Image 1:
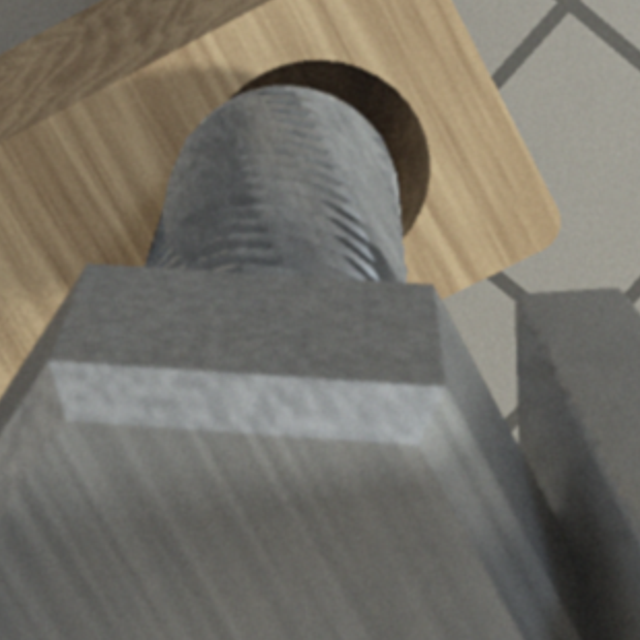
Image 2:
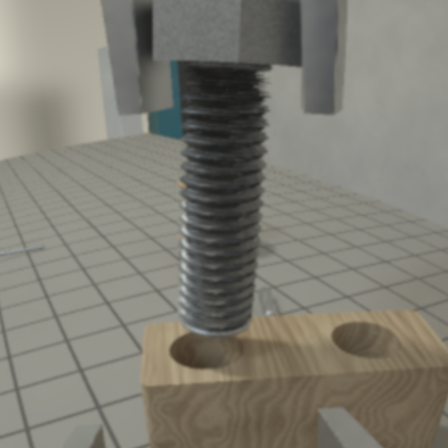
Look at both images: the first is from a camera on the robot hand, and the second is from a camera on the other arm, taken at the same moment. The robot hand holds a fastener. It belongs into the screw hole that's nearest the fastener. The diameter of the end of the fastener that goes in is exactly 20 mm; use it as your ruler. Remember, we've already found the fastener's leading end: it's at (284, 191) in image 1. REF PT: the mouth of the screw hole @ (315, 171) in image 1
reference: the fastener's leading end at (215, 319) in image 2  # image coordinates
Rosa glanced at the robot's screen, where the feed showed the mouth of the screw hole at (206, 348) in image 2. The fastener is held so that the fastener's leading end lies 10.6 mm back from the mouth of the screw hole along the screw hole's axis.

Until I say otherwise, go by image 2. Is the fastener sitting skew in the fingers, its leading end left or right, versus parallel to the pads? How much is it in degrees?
left, 5°
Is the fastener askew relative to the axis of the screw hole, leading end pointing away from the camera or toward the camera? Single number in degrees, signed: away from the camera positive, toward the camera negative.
2
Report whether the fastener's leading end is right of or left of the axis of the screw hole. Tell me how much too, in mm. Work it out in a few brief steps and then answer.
Leading end at (215, 319), screw hole at (206, 348)
Gap along the axis ≈ 10.6 mm
Pushed straight in, it lands at (216, 353)
Its miss has a component of 9.3 px right
Scale that way ≈ 3.6 px/mm
Offset = 9.3 / 3.6 = 2.6 mm
Final answer: right, 2.6 mm
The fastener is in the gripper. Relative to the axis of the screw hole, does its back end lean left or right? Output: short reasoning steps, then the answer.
Leading end at (215, 319)
50 mm back along its center line: (224, 128)
If it were straight, that would be at (206, 127)
The difference has a component of 18.6 px right
At about 4.49 px/mm, that's 18.6 / 4.49 = 4.1 mm
Its back end leans asin(4.1 / 50) = 5° that way, so its leading end points left
Final answer: right
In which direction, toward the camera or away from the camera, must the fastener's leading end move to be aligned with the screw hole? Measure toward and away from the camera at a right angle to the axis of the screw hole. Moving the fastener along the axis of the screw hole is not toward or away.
away
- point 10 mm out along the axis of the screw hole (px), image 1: (323, 202)
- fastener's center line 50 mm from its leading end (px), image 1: (259, 427)
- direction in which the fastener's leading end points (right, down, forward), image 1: [0.12, -0.28, 0.95]
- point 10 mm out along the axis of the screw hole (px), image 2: (205, 317)
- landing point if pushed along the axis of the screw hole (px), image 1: (278, 158)
